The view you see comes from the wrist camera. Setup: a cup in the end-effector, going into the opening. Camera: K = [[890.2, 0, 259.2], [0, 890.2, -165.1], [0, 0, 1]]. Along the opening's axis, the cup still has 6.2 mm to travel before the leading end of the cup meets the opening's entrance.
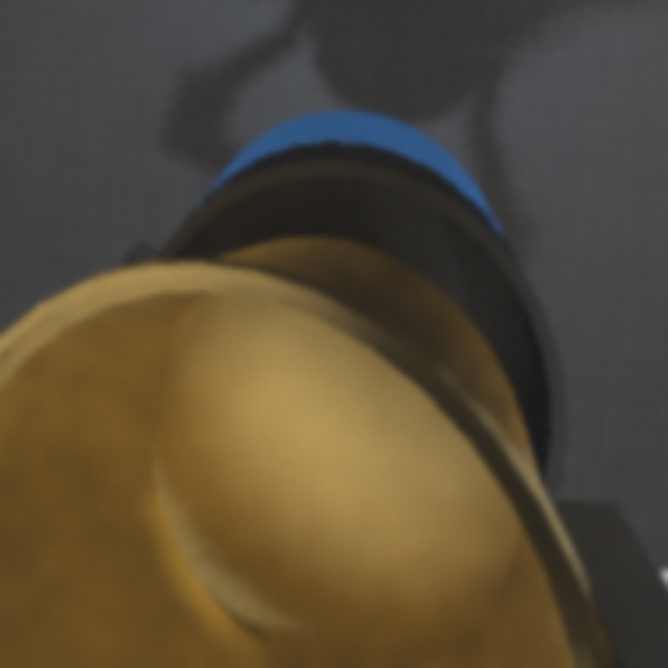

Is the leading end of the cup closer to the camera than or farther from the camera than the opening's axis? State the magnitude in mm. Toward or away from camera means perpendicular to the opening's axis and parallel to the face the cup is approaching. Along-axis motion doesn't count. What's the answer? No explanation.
3 mm farther

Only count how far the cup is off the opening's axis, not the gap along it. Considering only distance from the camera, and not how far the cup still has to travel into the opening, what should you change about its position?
Move it closer to the camera

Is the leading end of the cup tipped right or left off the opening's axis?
Right
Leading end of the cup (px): (325, 447)
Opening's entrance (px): (336, 394)
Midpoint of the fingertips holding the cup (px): (232, 544)
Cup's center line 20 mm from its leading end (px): (273, 553)
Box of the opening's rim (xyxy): [133, 175, 550, 632]
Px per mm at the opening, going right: 8.7
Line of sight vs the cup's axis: 27 deg
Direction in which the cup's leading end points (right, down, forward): [0.30, 0.17, 0.94]
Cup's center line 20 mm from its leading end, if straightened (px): (314, 561)
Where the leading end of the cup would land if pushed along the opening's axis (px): (328, 421)
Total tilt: 11 deg
